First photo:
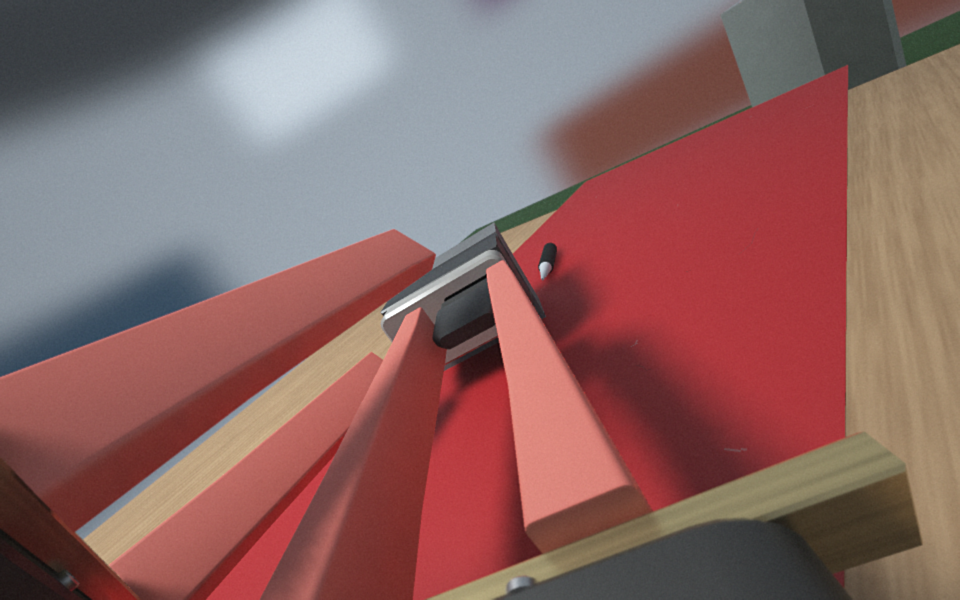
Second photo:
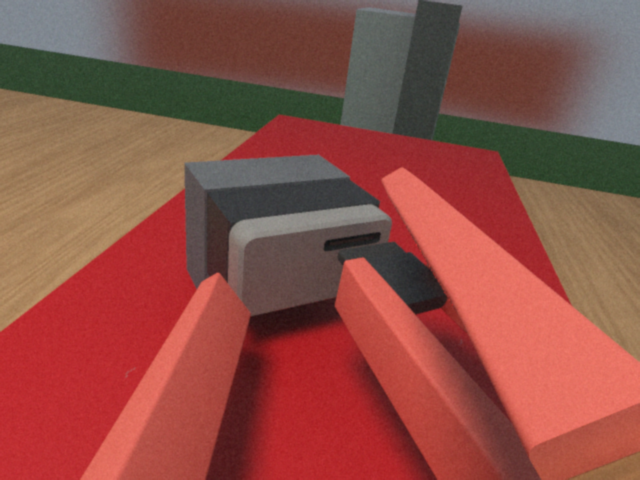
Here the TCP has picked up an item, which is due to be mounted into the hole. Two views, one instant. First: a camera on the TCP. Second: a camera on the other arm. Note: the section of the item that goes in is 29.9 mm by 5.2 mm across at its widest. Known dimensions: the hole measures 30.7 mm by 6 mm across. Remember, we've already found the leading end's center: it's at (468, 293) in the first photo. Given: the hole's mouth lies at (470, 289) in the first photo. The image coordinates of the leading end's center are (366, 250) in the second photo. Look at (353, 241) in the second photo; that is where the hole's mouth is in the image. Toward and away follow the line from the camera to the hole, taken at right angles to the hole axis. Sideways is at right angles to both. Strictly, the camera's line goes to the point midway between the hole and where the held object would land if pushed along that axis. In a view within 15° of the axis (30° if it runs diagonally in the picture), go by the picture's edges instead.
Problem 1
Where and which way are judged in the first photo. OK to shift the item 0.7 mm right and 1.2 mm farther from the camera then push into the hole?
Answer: No. Tilt the item's rear end 2° left and 4° closer to the camera, pivoting on its leading end. Then make that move, and slide it straight in.
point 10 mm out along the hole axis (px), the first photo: (469, 295)
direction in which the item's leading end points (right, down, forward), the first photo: [0.00, -0.40, 0.92]
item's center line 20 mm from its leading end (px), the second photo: (392, 277)
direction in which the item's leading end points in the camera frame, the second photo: [-0.45, -0.53, 0.71]
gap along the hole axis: 10.8 mm
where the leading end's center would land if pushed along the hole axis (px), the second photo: (353, 238)
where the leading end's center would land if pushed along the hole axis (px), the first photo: (469, 287)
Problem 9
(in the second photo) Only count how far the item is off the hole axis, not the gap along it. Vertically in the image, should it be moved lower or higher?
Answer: Lower
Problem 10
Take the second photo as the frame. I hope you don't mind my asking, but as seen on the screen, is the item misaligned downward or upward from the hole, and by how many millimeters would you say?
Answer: Upward, 1.2 mm
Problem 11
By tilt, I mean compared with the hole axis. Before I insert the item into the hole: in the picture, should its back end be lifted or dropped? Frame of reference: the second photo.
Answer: Lifted
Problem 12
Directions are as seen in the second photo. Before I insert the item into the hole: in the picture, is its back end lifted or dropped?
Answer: Dropped
